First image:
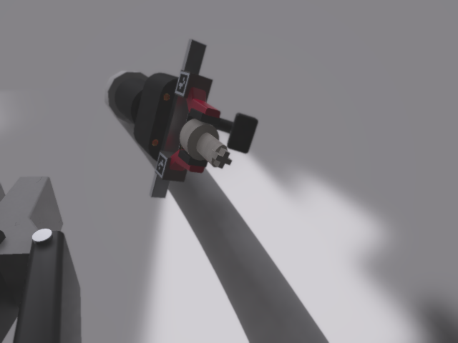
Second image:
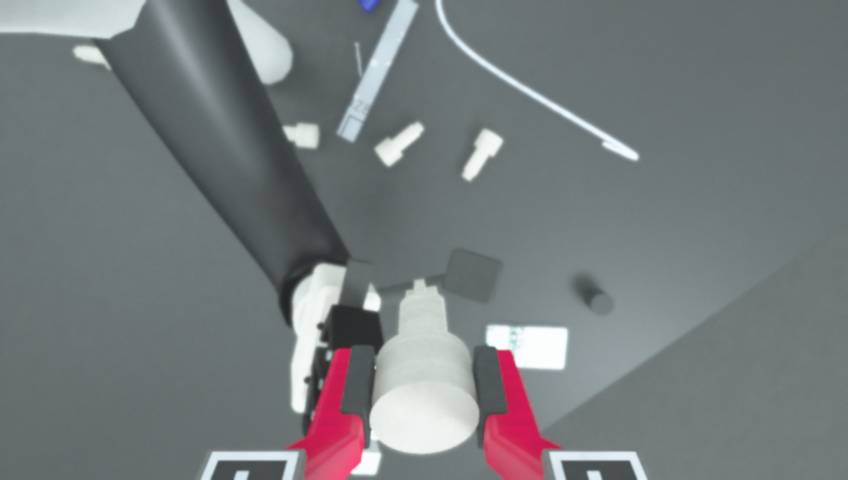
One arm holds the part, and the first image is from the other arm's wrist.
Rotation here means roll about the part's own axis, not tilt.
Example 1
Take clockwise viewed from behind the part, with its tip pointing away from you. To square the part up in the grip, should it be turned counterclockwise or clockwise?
Clockwise
